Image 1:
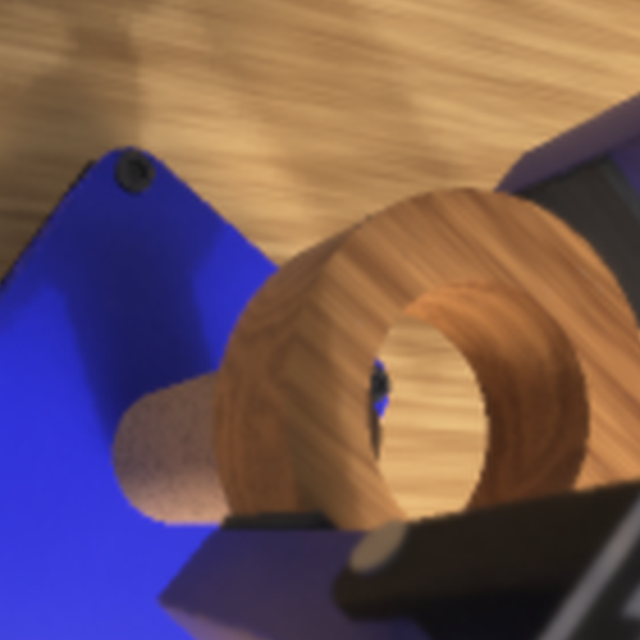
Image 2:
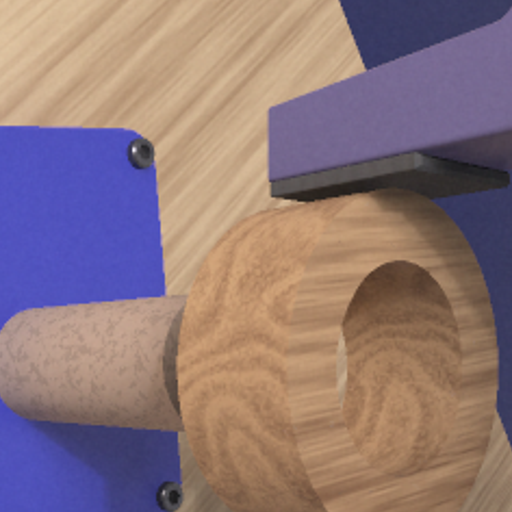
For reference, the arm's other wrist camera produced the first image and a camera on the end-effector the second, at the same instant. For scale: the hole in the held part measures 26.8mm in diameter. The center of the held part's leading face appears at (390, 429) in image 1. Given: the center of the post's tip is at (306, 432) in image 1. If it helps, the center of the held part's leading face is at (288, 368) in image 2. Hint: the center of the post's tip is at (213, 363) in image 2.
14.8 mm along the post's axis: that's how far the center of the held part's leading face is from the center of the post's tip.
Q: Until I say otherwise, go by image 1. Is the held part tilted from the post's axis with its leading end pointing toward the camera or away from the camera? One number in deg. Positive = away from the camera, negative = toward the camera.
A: 0
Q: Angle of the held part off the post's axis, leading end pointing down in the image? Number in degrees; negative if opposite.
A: 0
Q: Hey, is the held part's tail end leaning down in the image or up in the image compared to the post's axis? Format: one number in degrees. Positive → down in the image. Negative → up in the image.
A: 0
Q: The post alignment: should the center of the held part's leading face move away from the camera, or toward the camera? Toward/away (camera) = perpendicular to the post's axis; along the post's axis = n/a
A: toward
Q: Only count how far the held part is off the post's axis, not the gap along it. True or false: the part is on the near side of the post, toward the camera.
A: False
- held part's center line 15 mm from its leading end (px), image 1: (476, 415)
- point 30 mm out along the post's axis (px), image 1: (458, 405)
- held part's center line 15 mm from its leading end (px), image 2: (394, 368)
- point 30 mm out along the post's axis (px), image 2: (407, 361)
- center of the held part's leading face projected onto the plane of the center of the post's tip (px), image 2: (203, 368)
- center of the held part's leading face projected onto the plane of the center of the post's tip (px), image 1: (322, 440)
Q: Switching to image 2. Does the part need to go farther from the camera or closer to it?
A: Farther from the camera, by 2 mm.
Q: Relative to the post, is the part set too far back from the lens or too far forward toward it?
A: Too far forward toward the lens, 2 mm.
